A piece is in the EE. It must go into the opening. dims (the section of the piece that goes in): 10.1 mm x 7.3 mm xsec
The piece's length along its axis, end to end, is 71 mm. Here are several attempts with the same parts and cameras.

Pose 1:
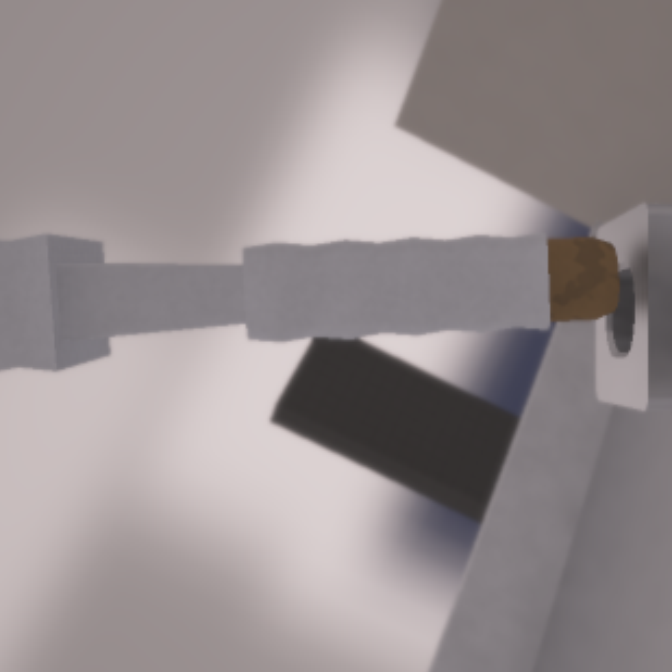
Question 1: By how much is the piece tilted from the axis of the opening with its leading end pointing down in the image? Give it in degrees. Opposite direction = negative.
-3
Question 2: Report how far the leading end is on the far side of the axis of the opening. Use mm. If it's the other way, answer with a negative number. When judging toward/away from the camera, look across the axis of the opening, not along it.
-1.4
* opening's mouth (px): (619, 310)
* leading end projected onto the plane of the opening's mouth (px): (623, 277)
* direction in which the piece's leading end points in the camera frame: [0.99, -0.05, 0.12]

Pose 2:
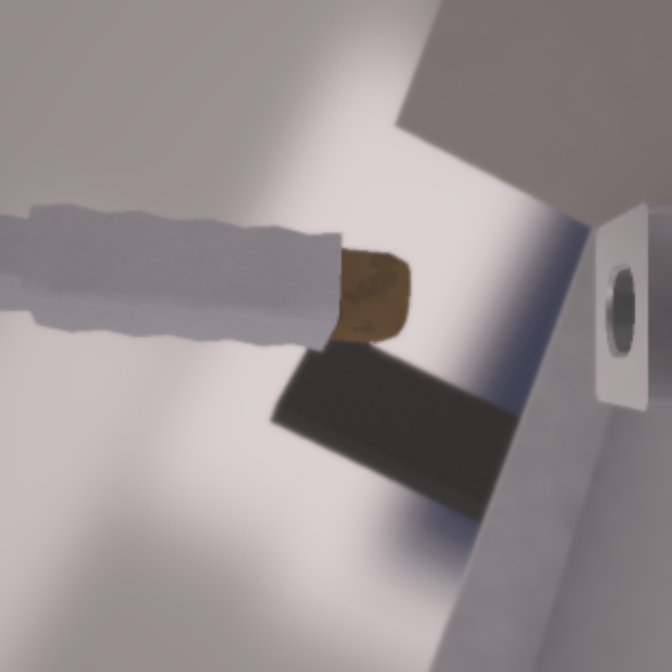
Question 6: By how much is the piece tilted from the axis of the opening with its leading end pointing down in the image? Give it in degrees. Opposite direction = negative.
5
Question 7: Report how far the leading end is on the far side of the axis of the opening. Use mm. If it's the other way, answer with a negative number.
3.1
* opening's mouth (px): (619, 310)
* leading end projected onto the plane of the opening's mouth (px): (611, 301)
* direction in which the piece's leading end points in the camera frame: [0.96, 0.08, 0.27]

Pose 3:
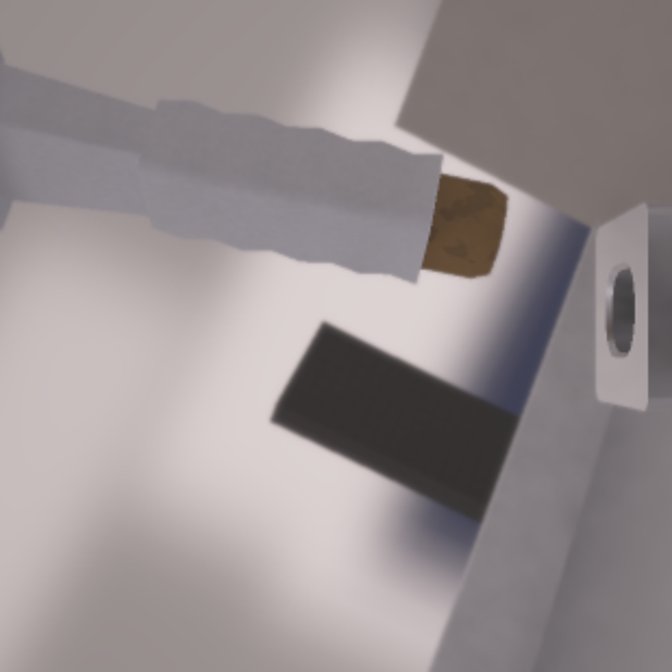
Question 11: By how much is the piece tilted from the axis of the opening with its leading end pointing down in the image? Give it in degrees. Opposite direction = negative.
11
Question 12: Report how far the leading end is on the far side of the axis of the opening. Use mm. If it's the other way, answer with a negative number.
3.1
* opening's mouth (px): (619, 310)
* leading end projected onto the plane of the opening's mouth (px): (612, 237)
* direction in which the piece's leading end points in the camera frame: [0.98, 0.19, 0.11]

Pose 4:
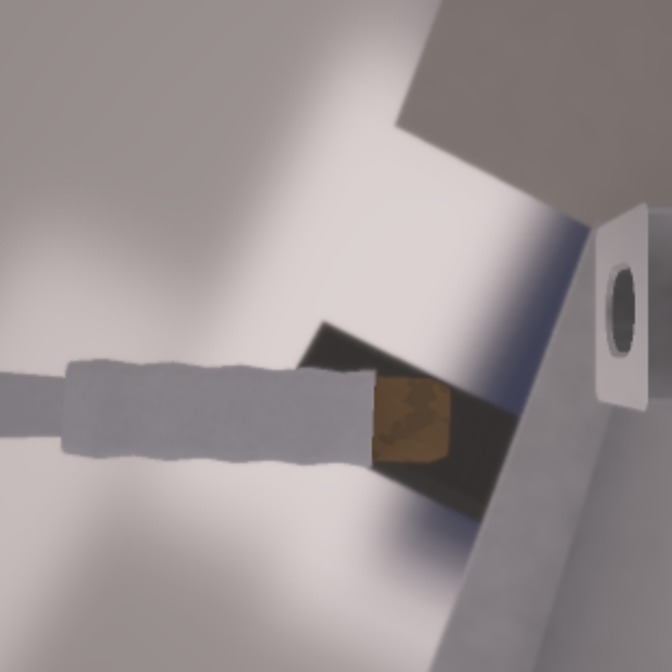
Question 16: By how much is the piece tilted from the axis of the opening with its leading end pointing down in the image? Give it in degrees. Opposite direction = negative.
3
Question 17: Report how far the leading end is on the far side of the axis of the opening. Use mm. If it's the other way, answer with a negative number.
-0.5
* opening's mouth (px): (619, 310)
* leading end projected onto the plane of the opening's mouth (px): (620, 419)
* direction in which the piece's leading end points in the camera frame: [0.99, 0.05, 0.10]

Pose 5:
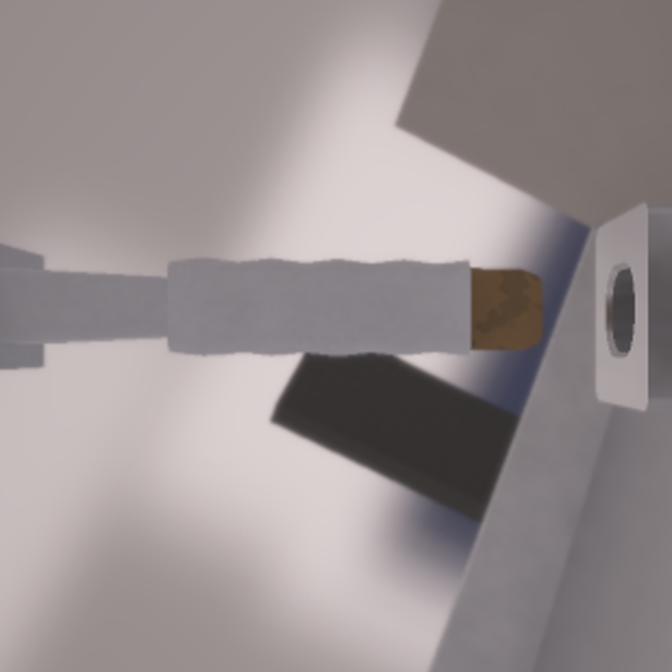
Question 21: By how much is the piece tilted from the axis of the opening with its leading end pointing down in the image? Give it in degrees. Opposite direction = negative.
0
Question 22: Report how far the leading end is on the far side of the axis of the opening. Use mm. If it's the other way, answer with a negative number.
0.0
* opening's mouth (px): (619, 310)
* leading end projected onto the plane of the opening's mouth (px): (619, 310)
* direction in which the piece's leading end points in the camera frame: [0.99, 0.00, 0.11]

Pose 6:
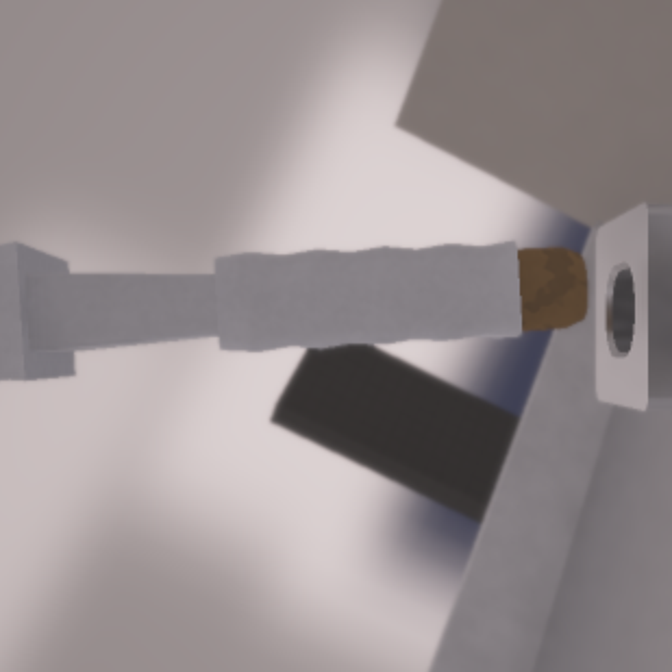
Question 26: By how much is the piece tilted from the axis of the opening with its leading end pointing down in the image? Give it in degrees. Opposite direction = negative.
-3
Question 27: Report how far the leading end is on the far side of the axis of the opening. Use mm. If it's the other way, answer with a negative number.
0.2
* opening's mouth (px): (619, 310)
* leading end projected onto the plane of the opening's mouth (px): (619, 288)
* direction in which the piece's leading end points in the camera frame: [0.98, -0.06, 0.18]

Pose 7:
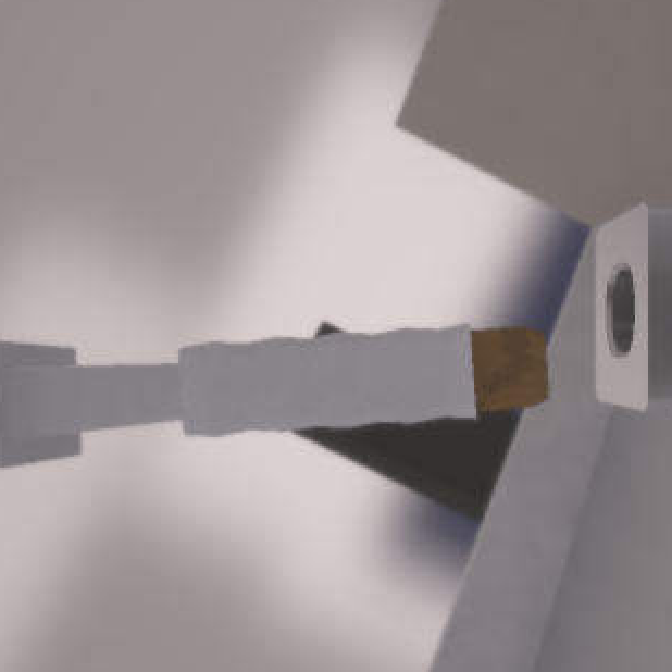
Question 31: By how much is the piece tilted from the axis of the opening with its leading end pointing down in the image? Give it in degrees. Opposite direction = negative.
-4
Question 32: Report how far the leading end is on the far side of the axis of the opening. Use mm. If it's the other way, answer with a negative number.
-0.1
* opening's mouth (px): (619, 310)
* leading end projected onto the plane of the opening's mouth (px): (619, 365)
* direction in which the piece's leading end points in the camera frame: [1.00, -0.07, 0.02]

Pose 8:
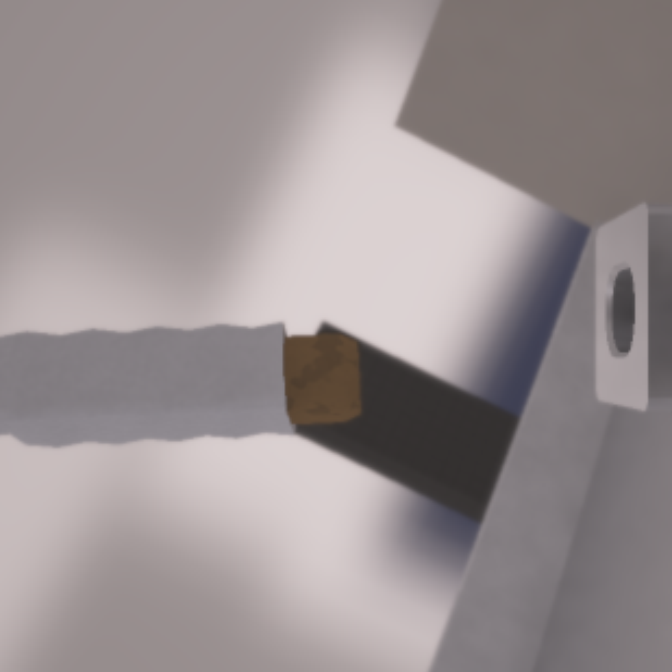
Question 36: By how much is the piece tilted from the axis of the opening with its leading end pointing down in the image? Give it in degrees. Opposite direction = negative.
-2
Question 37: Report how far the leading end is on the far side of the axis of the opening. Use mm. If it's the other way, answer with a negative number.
5.5
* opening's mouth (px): (619, 310)
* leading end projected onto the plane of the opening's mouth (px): (605, 377)
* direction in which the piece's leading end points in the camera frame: [0.99, -0.04, 0.11]
